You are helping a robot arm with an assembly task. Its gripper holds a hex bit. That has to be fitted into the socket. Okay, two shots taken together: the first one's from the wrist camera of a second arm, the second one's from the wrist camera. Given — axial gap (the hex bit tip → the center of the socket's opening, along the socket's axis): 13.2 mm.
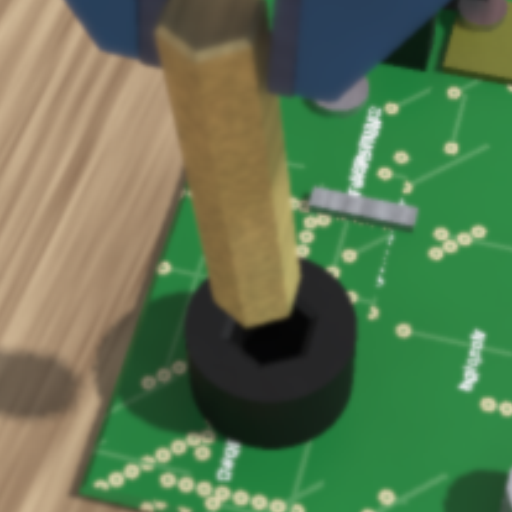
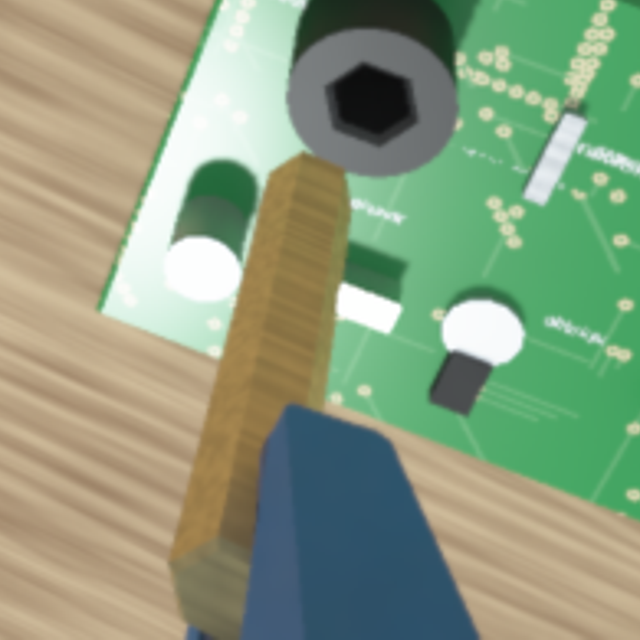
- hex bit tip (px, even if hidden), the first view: (257, 291)
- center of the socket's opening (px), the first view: (270, 325)
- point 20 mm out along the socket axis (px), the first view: (268, 195)
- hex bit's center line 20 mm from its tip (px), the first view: (234, 154)
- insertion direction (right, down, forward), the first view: [0.08, 0.48, 0.87]
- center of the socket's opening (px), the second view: (371, 104)
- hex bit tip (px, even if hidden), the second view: (310, 187)
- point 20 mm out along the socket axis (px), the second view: (363, 268)
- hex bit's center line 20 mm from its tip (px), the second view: (273, 374)
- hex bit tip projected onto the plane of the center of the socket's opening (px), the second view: (321, 88)
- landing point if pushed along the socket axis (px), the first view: (259, 369)
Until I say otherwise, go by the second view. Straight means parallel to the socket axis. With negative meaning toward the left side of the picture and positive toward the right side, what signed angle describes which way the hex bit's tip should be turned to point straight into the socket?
-2.9°
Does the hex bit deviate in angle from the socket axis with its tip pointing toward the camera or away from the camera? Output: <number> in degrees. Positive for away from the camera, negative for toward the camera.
3.9
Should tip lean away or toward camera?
toward
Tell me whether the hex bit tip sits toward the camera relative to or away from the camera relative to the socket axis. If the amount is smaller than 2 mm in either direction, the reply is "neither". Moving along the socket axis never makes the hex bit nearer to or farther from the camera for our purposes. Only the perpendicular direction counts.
neither
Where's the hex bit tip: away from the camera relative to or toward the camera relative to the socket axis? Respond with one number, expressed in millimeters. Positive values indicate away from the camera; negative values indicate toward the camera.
-1
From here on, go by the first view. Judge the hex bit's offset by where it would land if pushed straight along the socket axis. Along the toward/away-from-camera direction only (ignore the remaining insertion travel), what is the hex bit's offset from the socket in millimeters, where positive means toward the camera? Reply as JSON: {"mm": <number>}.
{"mm": 4}
